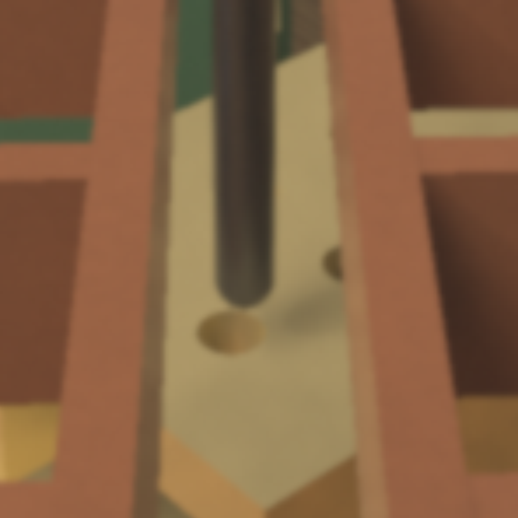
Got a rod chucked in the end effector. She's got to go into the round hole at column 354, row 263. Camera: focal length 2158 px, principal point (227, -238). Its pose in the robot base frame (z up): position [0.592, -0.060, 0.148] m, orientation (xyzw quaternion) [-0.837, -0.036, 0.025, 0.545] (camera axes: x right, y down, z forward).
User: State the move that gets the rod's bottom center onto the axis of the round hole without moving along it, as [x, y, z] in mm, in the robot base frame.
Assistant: [8.5, 11.9, 0.0]
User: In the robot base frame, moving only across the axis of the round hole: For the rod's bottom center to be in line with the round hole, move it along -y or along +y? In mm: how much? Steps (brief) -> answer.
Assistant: Move right ≈ 9.1 mm, along [1.00, 0.05, 0.00]
Move to the far side ≈ 11.5 mm, along [-0.05, 1.00, 0.00]
y: 9.1 × 0.05 + 11.5 × 1.0 = 12.0 mm
=> +y, 12.0 mm
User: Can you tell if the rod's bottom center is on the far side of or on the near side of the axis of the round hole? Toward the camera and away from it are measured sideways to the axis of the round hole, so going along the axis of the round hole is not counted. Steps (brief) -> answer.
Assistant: Bottom at (244, 301), round hole at (354, 263)
Gap along the axis ≈ 4.6 mm
Pushed straight in, it lands at (244, 348)
Its miss has a component of 87.2 px to the near side
Scale that way ≈ 7.6 px/mm
Offset = 87.2 / 7.6 = 11.5 mm
=> near side
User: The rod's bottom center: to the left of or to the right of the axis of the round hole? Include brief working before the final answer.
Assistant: Bottom at (244, 301), round hole at (354, 263)
Gap along the axis ≈ 4.6 mm
Pushed straight in, it lands at (244, 348)
Its miss has a component of 109.2 px left
Scale that way ≈ 12.01 px/mm
Offset = 109.2 / 12.01 = 9.1 mm
=> left
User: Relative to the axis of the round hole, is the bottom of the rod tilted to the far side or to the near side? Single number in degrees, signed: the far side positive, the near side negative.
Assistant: 0
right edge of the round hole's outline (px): (387, 264)
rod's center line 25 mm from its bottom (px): (244, 32)
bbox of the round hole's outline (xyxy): [321, 243, 387, 284]
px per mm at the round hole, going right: 11.7
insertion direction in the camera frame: [0.00, 0.91, 0.40]
